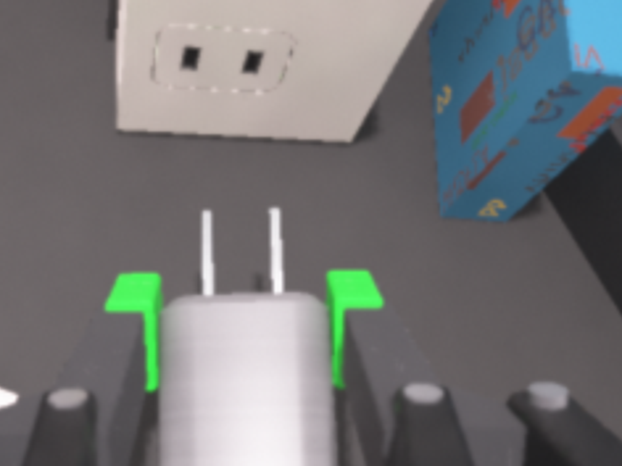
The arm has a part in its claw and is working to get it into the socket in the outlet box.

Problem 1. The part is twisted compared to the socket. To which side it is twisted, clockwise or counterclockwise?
Counterclockwise
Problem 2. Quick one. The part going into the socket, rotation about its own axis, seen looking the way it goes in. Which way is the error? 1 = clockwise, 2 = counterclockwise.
2
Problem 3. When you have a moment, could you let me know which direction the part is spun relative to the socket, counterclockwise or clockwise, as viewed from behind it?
Counterclockwise
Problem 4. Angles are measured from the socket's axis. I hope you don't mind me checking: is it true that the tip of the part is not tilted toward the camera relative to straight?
No
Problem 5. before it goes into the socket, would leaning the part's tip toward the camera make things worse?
yes
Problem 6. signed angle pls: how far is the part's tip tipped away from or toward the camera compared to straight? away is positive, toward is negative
-2°
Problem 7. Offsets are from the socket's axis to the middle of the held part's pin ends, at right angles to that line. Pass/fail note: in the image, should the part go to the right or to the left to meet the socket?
To the left
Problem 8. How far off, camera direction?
2 mm too close to the camera.
